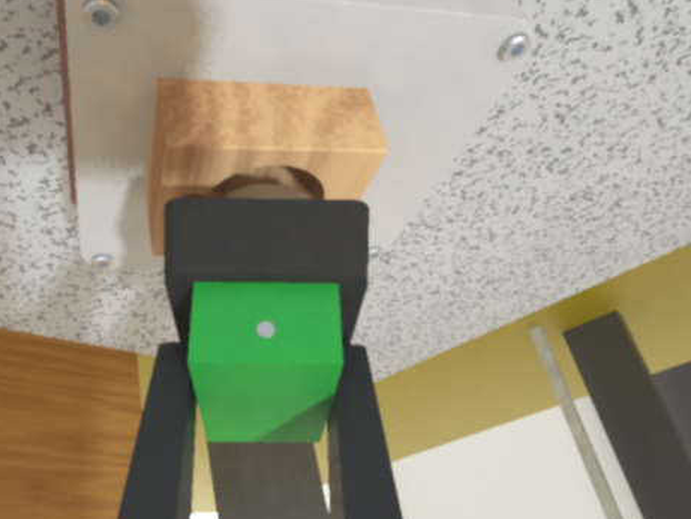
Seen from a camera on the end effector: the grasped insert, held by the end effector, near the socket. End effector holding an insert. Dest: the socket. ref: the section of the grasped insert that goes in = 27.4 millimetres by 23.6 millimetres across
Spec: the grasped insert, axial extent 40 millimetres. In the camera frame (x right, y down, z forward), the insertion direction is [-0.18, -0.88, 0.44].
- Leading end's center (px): (266, 220)
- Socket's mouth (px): (262, 207)
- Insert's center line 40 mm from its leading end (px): (264, 408)
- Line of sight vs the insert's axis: 52°
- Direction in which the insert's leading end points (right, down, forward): [0.01, -0.87, 0.49]
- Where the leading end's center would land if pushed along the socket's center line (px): (262, 203)
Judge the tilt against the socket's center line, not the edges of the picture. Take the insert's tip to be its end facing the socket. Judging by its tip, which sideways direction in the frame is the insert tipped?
Right
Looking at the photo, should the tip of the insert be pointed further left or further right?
It should be pointed further left.
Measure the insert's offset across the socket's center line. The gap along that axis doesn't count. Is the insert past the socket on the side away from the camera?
No
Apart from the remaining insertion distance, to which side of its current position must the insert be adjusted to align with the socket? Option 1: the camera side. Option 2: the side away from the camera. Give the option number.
2
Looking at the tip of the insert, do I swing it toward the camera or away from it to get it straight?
Toward
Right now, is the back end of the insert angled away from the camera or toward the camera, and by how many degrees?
Toward the camera, 4 degrees
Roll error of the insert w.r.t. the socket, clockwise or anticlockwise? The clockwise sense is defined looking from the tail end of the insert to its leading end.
Anticlockwise
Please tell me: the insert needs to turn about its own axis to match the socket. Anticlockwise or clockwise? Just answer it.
Clockwise
